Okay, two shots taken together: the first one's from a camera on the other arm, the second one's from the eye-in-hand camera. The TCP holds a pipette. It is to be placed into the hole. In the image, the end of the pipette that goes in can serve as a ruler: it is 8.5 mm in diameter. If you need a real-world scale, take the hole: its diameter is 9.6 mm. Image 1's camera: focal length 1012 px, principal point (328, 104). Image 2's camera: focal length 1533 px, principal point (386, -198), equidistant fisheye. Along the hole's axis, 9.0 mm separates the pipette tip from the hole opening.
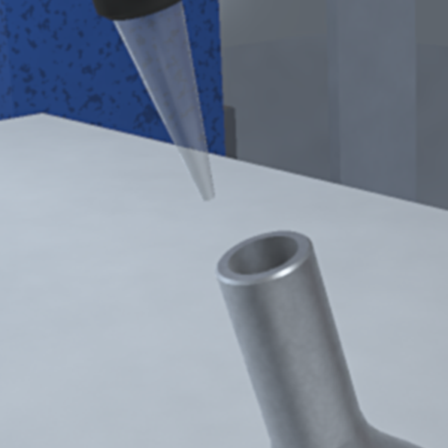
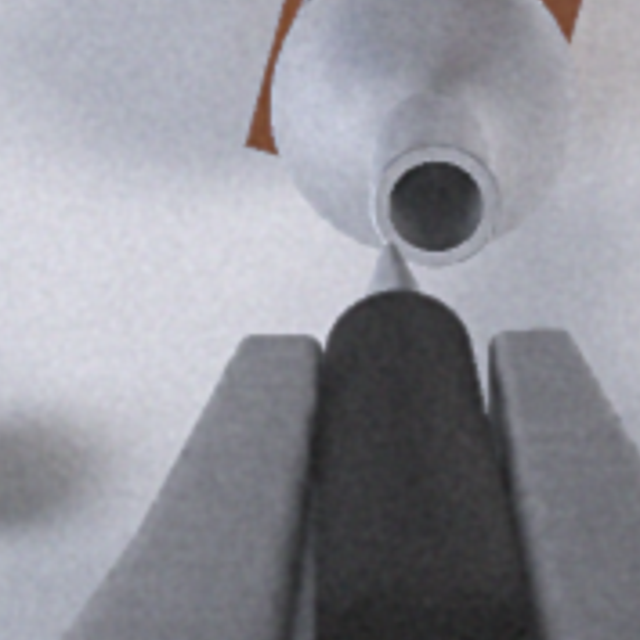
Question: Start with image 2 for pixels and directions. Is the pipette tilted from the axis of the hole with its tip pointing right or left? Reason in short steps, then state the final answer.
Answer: Tip at (389, 251)
50 mm back along its center line: (409, 486)
If it were straight, that would be at (386, 468)
The difference has a component of 22.5 px right
At about 15.8 px/mm, that's 22.5 / 15.8 = 1.4 mm
Its tail end leans asin(1.4 / 50) = 2° that way, so its tip points left
So: left
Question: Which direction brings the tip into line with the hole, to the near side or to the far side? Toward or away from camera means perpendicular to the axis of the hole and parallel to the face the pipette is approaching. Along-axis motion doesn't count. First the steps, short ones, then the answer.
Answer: Image 2: tip at (389, 251), hole at (435, 206)
Image 1: tip at (208, 197), hole at (263, 254)
Let g be the gap along the axis, d the offset away from image 2's camera, and s the offset to the right in image 2
s ≈ -4.7 mm
In image 2 it looks 3.8 mm out along the axis: 0.26 g + 0.96 d + 0.06 s = 3.8
In image 1 it looks 9.1 mm out along the axis: 0.9 g - 0.29 d - 0.33 s = 9.1
Solving: g = 9.0 mm, d = 1.8 mm
So: near side
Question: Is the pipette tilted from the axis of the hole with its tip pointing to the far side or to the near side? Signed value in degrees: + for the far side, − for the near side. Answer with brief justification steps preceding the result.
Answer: Tip at (389, 251)
50 mm back along its center line: (409, 486)
If it were straight, that would be at (386, 468)
The difference has a component of 19.2 px to the far side
At about 13.79 px/mm, that's 19.2 / 13.79 = 1.4 mm
Its tail end leans asin(1.4 / 50) = 2° that way, so its tip points to the near side
So: -2
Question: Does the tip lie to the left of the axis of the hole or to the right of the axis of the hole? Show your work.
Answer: Tip at (389, 251), hole at (435, 206)
Gap along the axis ≈ 9.0 mm
Pushed straight in, it lands at (389, 226)
Its miss has a component of 47.0 px left
Scale that way ≈ 10.0 px/mm
Offset = 47.0 / 10.0 = 4.7 mm
So: left
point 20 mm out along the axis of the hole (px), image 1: (220, 115)
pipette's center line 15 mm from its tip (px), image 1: (174, 92)
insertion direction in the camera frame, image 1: [0.24, 0.91, 0.33]
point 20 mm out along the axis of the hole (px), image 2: (441, 264)
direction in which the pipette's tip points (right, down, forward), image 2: [-0.02, -0.02, 1.00]
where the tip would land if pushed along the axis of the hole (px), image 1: (228, 257)
